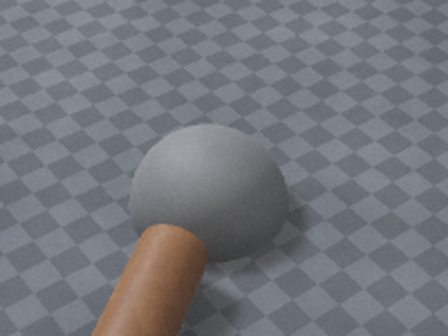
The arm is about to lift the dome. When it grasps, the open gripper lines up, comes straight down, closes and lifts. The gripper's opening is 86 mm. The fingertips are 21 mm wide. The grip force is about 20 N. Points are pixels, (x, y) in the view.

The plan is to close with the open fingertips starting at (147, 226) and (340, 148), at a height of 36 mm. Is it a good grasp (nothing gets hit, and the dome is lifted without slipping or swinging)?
No
